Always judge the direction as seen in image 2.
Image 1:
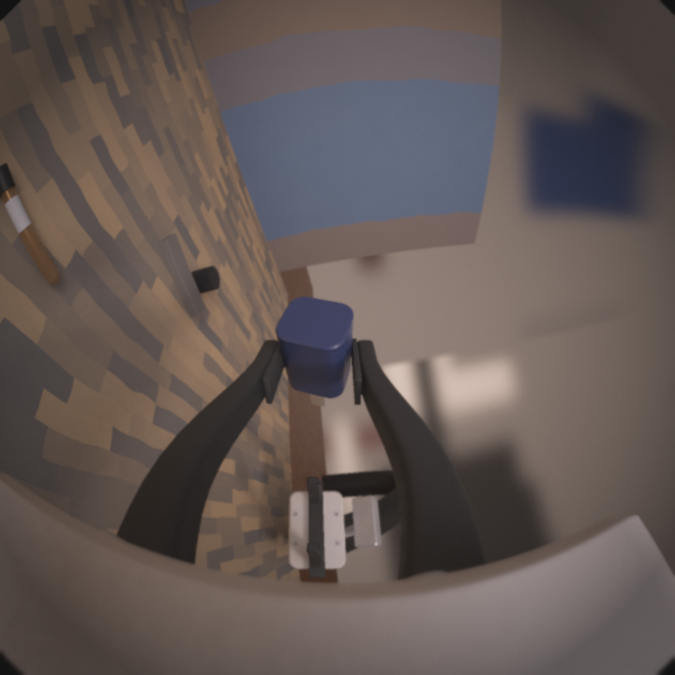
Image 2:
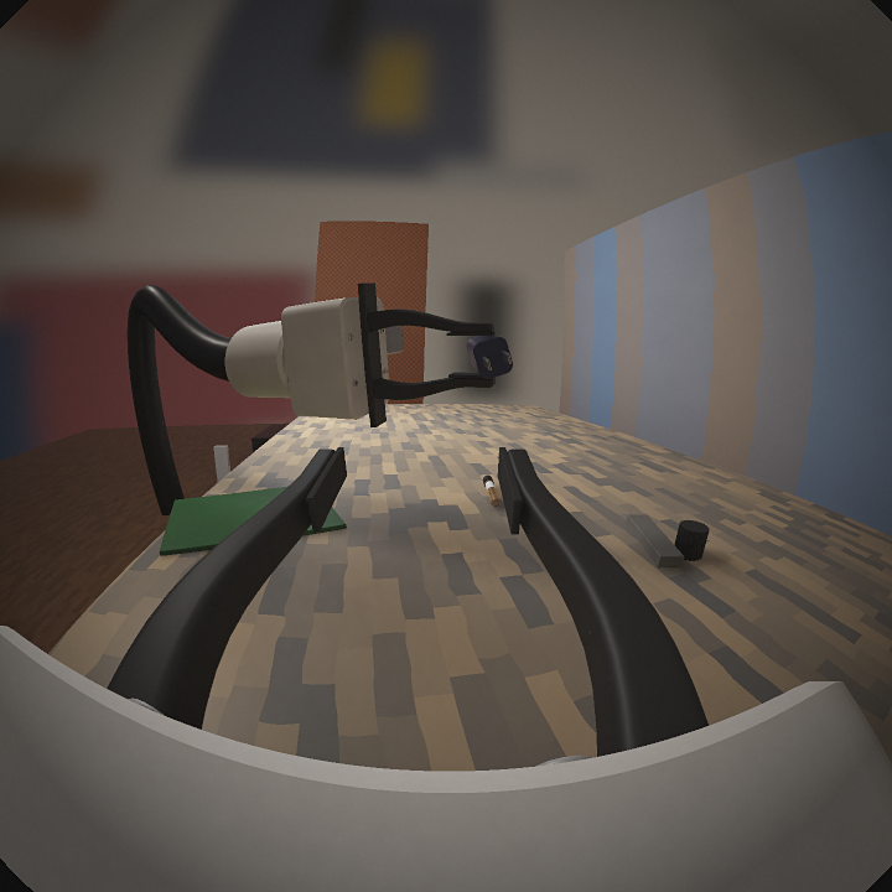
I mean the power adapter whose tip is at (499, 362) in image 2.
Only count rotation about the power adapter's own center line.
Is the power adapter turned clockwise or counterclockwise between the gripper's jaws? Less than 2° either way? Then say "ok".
Counterclockwise
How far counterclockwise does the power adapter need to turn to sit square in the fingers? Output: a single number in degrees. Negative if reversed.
-15
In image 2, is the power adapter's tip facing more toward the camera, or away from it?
Toward
